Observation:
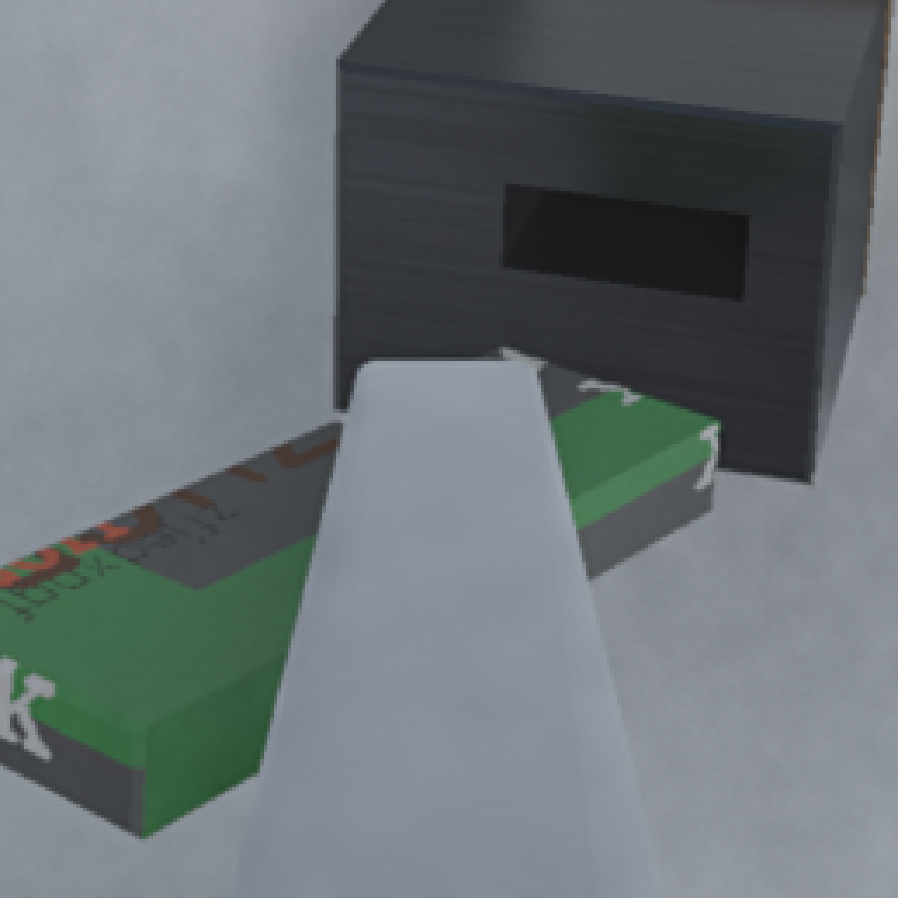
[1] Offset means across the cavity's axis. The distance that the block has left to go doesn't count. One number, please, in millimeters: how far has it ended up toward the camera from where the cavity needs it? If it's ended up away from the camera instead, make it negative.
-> -2.3 mm
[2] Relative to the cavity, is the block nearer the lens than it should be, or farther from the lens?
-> Farther
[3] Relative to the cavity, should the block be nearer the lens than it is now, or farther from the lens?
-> Nearer
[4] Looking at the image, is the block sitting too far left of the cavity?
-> No
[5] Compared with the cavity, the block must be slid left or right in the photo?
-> Left
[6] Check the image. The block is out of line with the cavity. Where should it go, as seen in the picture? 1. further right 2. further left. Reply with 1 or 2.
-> 2
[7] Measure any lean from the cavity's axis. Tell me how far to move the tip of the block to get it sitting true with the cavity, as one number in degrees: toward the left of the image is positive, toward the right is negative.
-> 24.3°
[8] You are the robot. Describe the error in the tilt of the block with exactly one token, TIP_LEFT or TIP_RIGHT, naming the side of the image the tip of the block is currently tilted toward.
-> TIP_RIGHT
